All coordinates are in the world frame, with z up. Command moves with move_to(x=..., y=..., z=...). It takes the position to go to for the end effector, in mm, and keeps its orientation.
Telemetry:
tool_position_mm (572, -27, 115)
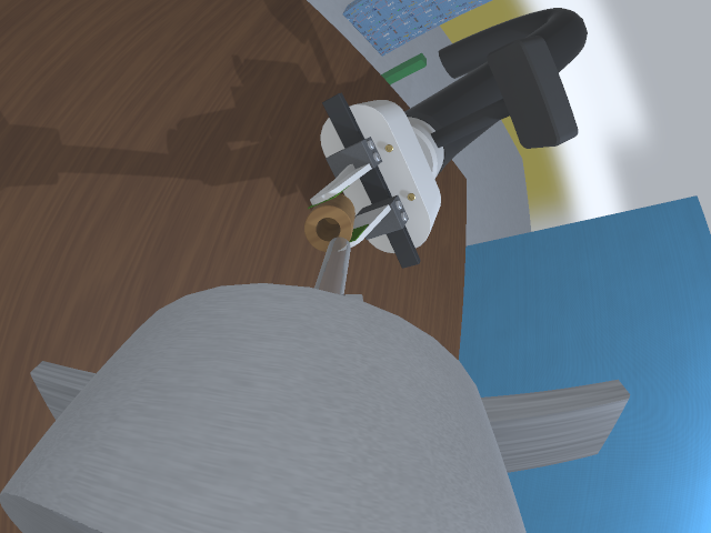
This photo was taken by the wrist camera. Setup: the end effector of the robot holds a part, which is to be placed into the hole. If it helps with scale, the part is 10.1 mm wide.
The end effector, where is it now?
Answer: (572, -27, 115)
